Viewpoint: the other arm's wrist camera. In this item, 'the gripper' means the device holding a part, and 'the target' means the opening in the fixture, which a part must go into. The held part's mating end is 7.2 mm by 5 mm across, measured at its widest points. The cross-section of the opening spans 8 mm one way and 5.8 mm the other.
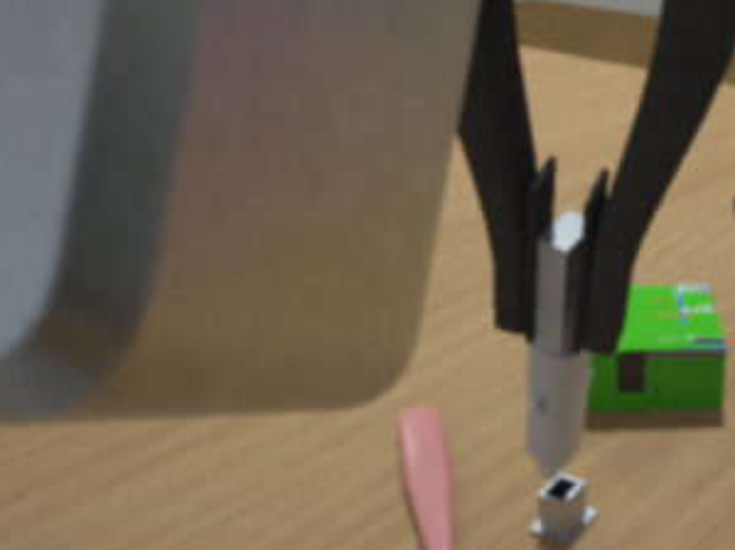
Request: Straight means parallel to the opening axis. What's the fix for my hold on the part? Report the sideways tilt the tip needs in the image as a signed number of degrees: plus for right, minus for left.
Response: 5°
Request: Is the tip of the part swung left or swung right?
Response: It's swung left.
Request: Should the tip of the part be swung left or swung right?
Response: It should be swung right.
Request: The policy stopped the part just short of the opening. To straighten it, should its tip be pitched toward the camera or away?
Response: Its tip should be pitched toward the camera.
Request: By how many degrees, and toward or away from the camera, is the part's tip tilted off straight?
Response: 15 degrees, away from the camera.
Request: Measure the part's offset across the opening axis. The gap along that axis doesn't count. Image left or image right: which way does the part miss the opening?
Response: Image left
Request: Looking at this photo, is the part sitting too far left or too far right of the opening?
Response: It's sitting too far left.
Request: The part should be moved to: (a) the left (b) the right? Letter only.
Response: b
